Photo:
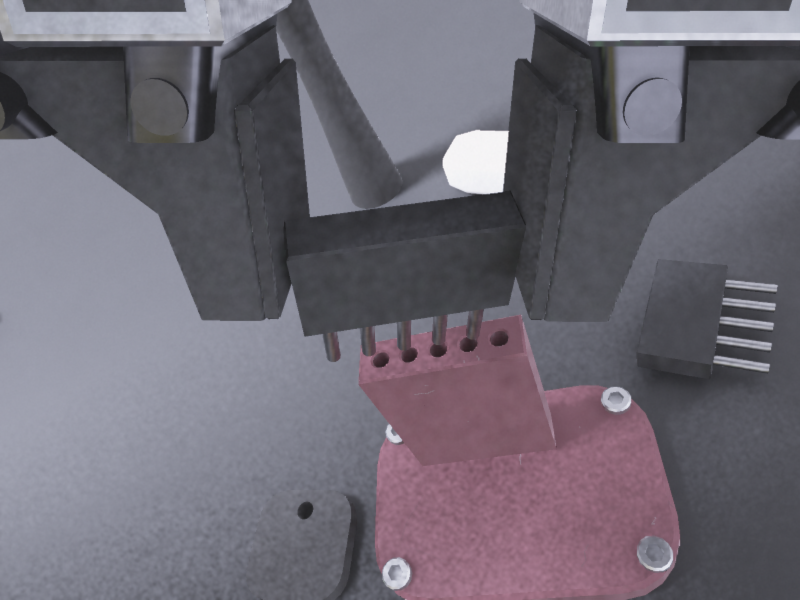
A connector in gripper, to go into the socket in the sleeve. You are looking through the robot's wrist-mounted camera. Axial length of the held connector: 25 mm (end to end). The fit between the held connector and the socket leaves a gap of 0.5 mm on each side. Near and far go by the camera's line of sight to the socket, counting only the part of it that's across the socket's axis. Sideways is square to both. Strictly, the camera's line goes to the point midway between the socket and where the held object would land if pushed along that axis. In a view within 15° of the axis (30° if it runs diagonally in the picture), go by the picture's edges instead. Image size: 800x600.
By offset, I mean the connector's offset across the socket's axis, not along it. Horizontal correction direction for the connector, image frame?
right
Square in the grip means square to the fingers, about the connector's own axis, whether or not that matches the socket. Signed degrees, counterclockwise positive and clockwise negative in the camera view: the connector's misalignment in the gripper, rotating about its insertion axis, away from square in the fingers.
11°
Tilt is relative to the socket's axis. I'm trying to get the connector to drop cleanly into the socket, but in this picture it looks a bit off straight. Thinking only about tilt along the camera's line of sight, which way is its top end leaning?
Toward the camera
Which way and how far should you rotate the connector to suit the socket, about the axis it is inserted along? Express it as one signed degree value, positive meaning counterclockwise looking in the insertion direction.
-11°
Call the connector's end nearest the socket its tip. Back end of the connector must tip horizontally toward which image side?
Left
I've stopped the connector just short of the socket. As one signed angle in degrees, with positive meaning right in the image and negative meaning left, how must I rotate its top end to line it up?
-17°
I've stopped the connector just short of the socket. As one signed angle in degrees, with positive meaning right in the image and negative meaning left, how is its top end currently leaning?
17°
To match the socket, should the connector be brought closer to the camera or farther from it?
Farther
